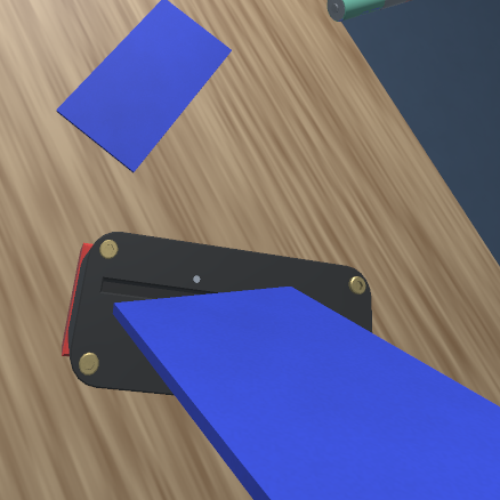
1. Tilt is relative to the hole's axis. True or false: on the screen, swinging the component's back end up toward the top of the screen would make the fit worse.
False

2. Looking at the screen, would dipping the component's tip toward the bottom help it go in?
Yes

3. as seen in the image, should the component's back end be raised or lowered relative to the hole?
it should be raised.

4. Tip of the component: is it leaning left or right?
Left.

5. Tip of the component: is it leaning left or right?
Left.

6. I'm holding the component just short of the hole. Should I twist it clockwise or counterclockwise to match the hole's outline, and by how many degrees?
Clockwise, 8.5 degrees.
